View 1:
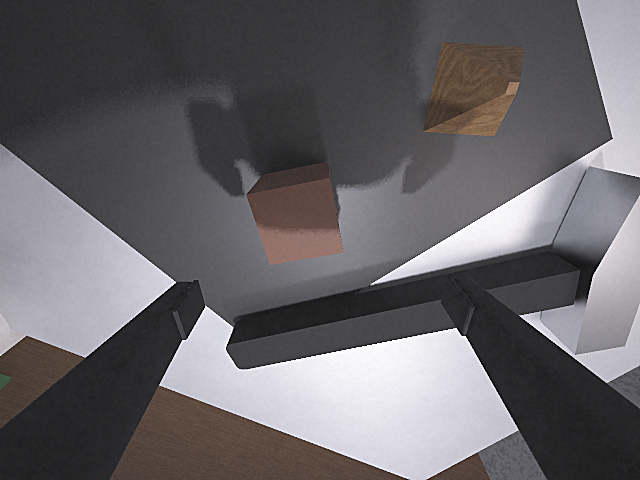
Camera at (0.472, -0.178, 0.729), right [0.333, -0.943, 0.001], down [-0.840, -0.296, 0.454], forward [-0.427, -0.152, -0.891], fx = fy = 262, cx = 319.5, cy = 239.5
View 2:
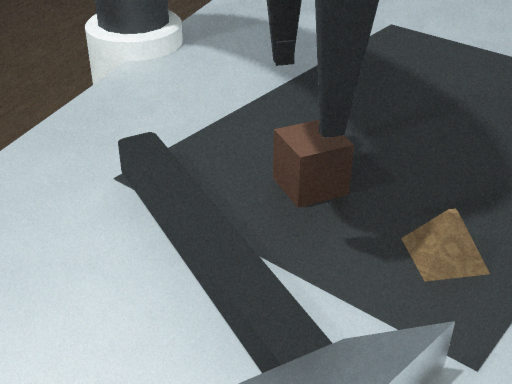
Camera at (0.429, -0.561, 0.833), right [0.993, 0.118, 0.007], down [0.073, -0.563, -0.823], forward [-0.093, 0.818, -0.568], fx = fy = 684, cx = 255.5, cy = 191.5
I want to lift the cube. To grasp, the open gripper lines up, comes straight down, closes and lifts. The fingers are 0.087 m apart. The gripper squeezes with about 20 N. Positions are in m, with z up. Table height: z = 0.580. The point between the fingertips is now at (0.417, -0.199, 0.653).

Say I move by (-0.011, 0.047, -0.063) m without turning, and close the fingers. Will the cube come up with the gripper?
No

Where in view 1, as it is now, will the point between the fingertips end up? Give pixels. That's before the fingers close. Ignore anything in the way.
(235, 213)

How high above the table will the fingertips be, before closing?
0.010 m
